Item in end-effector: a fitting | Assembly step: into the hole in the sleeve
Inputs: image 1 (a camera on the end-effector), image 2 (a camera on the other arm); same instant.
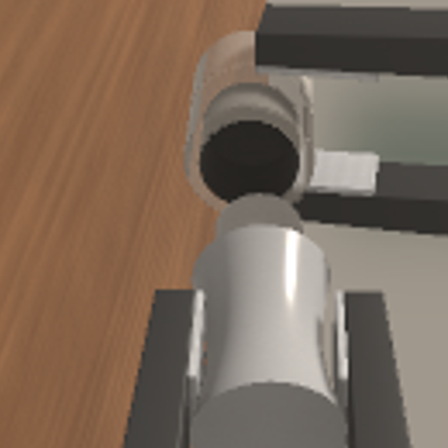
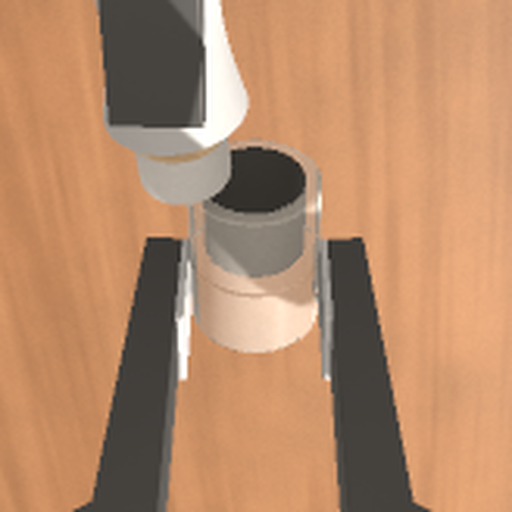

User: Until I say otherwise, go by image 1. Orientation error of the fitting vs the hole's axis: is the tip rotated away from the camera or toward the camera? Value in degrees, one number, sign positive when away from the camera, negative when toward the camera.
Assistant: -5
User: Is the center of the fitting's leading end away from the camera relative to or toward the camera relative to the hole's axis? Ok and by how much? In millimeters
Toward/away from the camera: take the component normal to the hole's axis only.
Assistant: away, 9 mm
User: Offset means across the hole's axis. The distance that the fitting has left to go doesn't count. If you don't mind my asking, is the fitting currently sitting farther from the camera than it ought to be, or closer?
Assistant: farther
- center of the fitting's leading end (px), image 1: (258, 226)
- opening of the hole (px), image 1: (249, 164)
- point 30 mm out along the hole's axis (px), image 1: (243, 293)
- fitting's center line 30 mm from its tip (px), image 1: (265, 377)
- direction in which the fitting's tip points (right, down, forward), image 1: [-0.05, -0.49, 0.87]
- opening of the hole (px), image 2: (254, 179)
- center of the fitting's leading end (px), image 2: (186, 174)
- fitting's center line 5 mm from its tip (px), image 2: (181, 145)
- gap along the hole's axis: 2 mm
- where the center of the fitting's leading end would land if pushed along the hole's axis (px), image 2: (186, 185)
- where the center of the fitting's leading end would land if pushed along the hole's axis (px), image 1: (259, 219)
